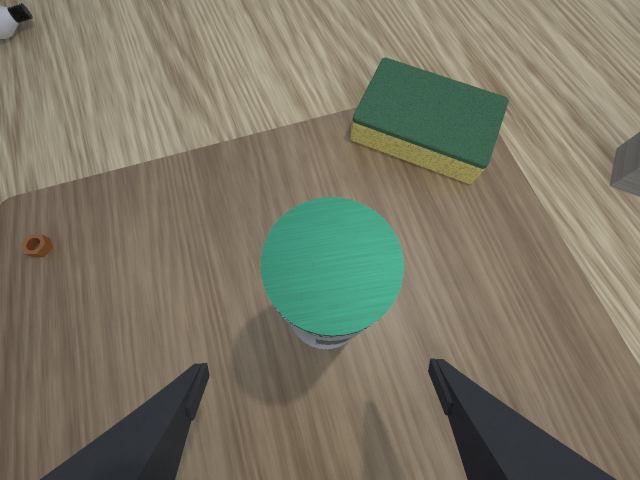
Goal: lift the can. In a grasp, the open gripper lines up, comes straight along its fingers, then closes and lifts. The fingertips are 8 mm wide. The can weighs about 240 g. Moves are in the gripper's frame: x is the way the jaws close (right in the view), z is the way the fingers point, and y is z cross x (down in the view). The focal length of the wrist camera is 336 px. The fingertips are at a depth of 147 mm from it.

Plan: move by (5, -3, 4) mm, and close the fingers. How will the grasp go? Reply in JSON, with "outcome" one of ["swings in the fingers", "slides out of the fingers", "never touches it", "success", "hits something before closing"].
{"outcome": "never touches it"}
